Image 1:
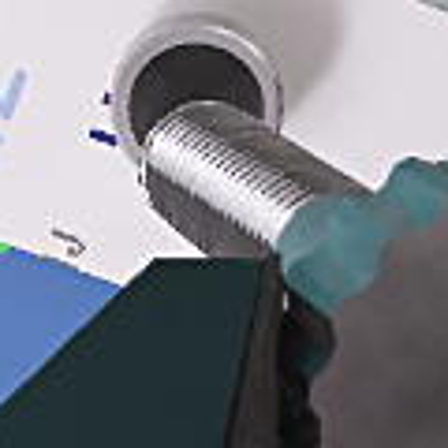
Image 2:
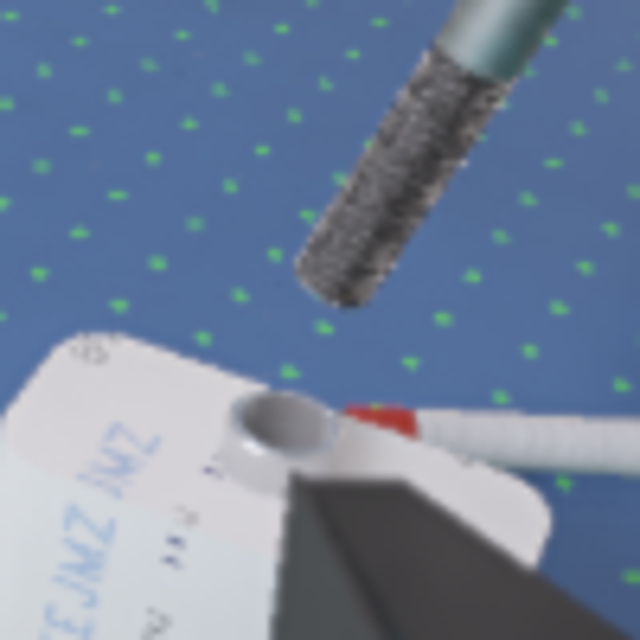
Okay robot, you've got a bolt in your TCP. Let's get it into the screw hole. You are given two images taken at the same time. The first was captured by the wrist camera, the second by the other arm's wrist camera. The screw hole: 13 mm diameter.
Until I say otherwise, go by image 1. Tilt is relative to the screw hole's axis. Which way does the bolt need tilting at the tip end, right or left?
Right
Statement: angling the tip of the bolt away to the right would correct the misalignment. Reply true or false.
true
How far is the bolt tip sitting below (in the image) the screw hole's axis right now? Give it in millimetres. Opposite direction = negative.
+0.2
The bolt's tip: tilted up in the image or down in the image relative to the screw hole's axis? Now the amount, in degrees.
0°
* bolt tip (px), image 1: (204, 165)
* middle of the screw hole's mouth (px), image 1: (196, 110)
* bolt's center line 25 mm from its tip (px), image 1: (289, 227)
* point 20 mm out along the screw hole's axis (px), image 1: (194, 152)
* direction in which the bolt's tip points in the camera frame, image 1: [-0.38, -0.24, 0.89]
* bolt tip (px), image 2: (330, 284)
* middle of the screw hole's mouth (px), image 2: (284, 422)
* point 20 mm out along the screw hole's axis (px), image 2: (315, 311)
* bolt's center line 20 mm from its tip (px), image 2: (404, 169)
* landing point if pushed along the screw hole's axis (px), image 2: (290, 424)
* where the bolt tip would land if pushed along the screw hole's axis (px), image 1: (205, 111)
